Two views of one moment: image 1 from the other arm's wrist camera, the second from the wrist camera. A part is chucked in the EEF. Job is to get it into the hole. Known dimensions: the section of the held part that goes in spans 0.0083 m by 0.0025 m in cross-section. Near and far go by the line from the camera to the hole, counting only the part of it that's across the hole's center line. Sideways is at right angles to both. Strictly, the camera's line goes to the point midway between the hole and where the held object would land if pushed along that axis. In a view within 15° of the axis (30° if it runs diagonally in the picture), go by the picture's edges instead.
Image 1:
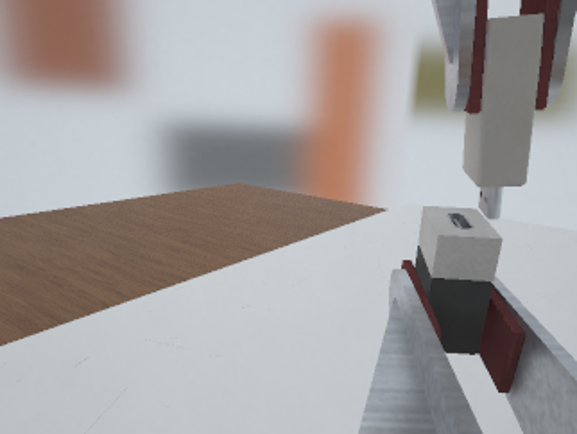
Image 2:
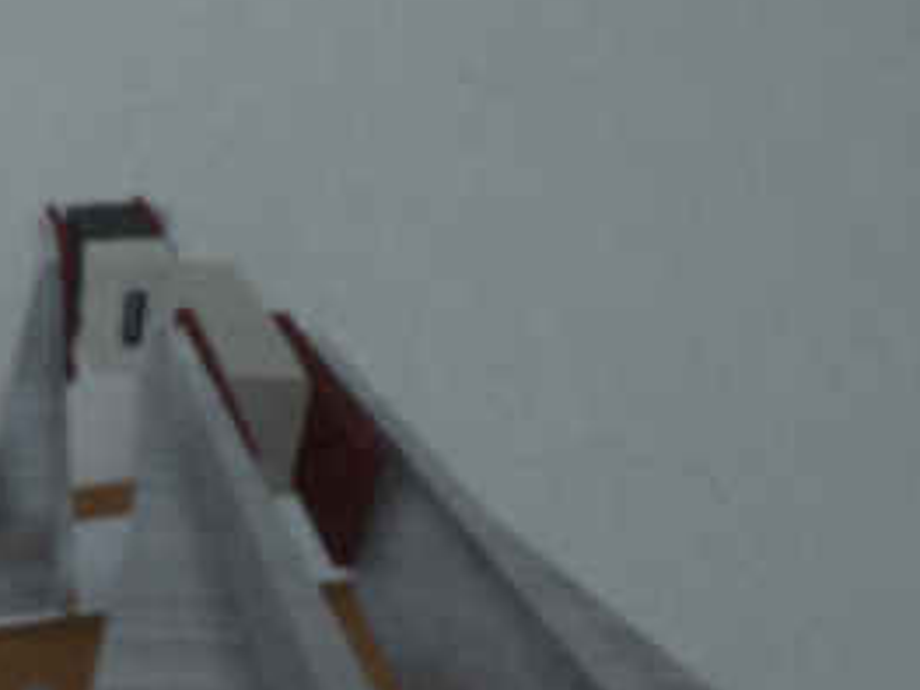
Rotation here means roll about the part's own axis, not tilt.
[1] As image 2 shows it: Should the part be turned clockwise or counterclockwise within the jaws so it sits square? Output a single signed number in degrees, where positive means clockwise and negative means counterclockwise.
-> 0
